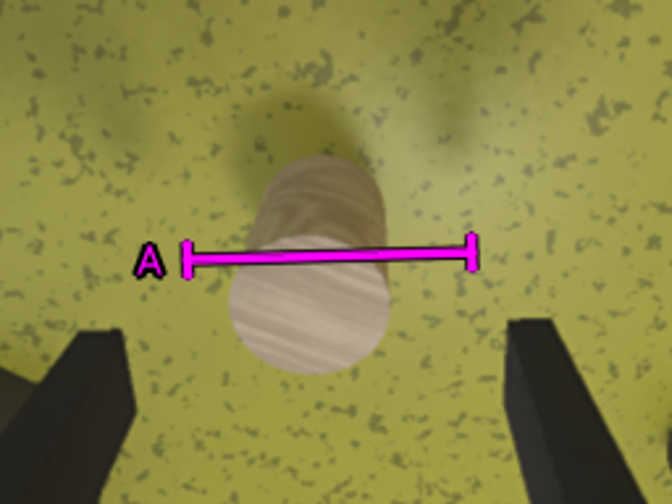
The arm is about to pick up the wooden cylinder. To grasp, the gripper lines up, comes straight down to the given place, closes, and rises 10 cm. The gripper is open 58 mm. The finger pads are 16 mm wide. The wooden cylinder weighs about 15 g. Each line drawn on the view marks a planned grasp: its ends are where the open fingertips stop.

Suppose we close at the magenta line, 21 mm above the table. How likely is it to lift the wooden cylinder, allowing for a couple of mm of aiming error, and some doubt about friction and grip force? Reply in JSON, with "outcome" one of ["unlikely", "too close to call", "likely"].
{"outcome": "likely"}
